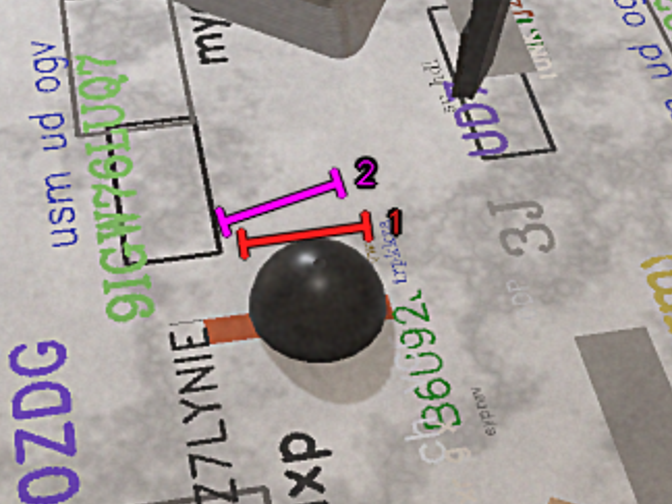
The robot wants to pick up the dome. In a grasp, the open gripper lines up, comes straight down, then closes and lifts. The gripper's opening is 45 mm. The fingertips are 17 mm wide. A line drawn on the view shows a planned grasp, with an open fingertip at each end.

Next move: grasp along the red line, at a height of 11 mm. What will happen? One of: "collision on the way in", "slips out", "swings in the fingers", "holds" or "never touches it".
slips out
